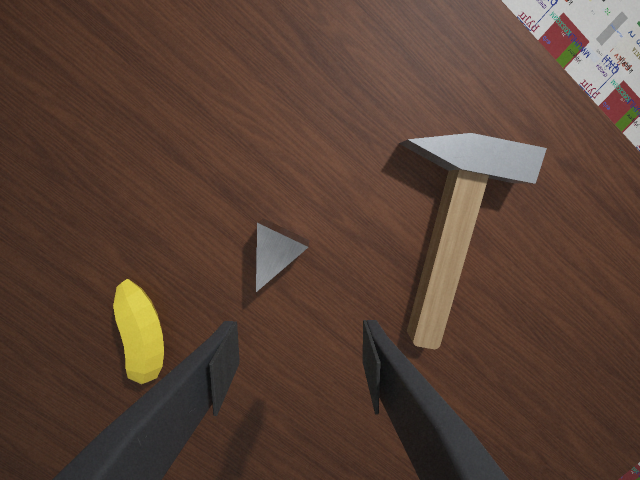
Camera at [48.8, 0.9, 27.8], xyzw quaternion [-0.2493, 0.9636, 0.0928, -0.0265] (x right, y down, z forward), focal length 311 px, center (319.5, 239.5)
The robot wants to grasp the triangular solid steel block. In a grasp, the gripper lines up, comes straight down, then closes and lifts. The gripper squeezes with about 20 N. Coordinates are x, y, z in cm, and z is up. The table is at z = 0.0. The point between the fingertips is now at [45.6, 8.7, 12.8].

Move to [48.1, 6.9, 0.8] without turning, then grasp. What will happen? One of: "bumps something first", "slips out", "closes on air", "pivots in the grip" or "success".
success

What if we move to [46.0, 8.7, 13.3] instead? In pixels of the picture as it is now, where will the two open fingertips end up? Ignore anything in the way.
[229, 343] and [357, 342]

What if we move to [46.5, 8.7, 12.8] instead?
[222, 333] and [346, 332]

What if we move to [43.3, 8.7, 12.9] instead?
[275, 362] and [399, 361]

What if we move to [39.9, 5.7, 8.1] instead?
[351, 308] and [448, 307]

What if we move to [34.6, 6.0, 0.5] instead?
[390, 303] and [460, 302]

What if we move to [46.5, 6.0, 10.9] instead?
[253, 280] and [367, 279]

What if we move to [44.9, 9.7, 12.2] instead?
[244, 357] and [362, 356]

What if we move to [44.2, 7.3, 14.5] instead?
[268, 350] and [407, 349]
